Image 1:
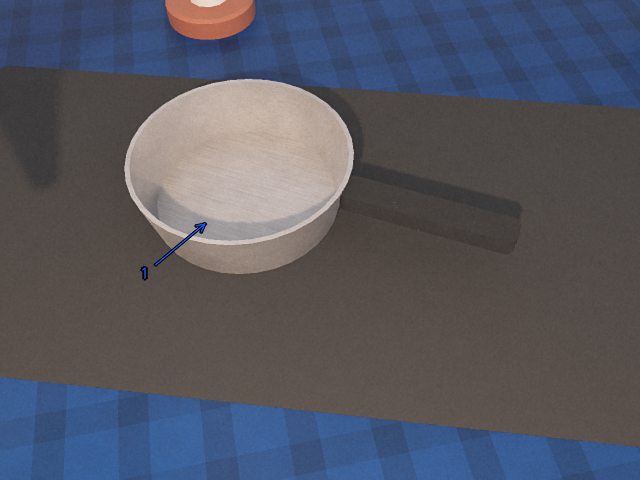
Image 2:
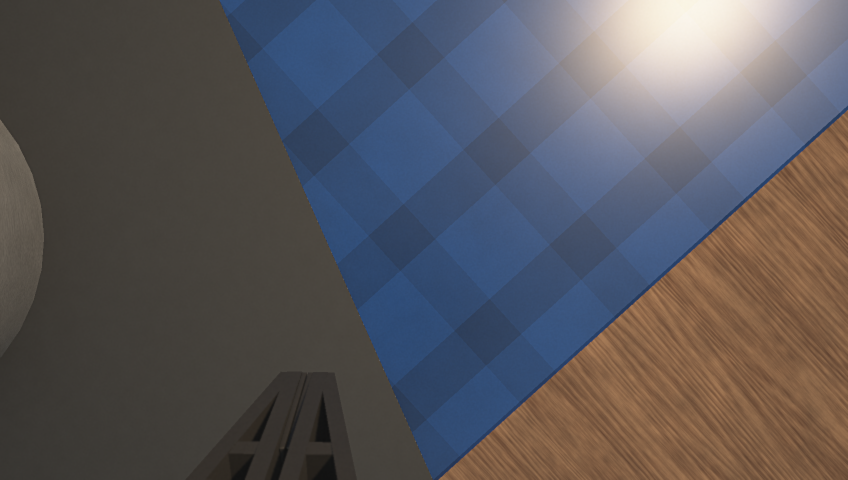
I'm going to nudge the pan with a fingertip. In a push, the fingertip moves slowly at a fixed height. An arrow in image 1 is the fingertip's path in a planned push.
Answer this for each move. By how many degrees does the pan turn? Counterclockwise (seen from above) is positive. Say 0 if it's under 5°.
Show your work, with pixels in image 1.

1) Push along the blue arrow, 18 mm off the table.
Center of mass: [253, 185]
Path: [155, 264] to [204, 224]
Looking along the push, its line passes 1 mm left of the center of mass.
That leaves almost no lever to turn it.
Answer: 0
